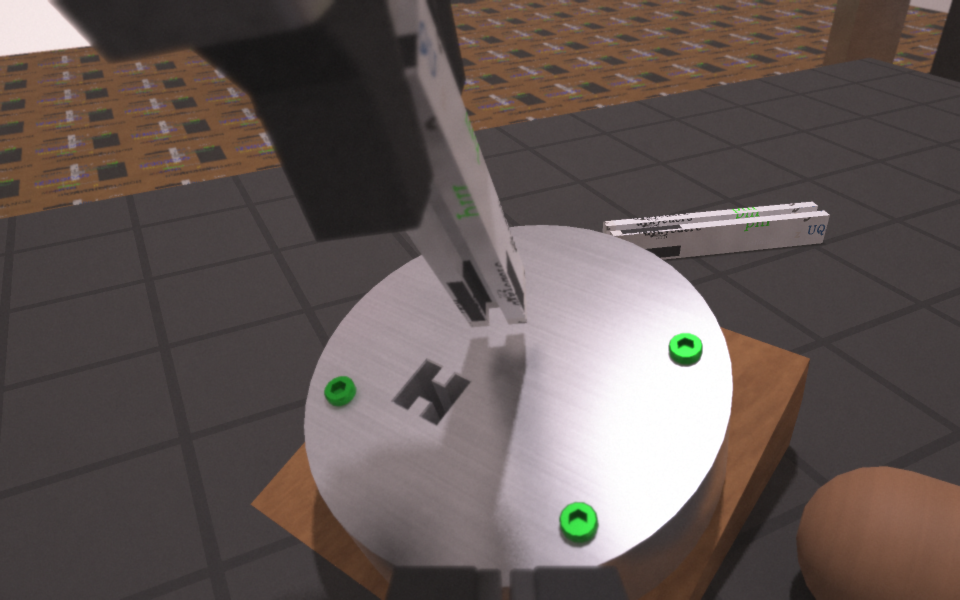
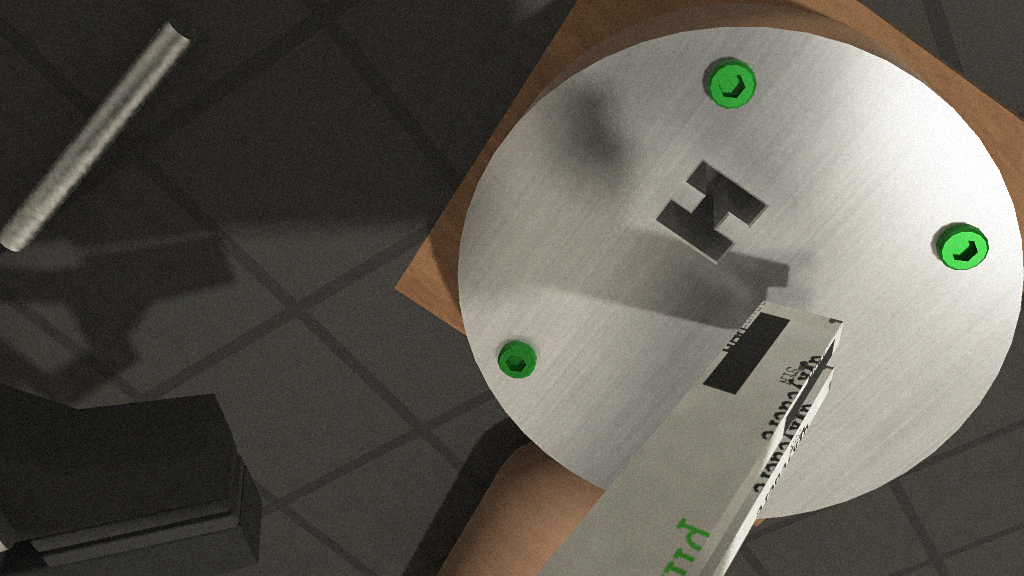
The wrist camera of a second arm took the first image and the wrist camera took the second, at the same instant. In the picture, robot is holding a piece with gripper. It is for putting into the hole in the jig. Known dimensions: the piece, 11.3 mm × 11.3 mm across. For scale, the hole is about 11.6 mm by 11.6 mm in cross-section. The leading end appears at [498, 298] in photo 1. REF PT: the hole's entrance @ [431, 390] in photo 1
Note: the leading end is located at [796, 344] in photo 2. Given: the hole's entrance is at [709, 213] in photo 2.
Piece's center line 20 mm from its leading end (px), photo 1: [478, 260]
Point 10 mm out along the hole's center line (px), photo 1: [418, 361]
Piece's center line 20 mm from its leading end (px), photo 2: [748, 413]
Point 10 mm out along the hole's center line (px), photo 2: [709, 238]
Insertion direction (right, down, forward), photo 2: [0.21, -0.43, 0.88]
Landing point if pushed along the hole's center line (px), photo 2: [790, 311]
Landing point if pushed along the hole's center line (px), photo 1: [507, 331]
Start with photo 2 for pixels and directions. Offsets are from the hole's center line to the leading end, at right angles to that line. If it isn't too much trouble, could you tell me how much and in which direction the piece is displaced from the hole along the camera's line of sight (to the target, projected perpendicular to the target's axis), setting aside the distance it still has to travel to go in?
18 mm away from the camera
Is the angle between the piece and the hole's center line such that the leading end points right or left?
Right
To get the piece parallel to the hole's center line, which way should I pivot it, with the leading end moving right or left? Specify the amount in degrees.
21° left
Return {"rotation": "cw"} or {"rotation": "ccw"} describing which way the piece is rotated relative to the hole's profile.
{"rotation": "ccw"}
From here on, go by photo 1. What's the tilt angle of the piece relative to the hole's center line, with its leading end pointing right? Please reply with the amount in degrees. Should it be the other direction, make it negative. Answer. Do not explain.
6
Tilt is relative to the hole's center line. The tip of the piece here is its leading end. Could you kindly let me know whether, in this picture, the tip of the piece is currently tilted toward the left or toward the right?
The tip is tilted toward the right.
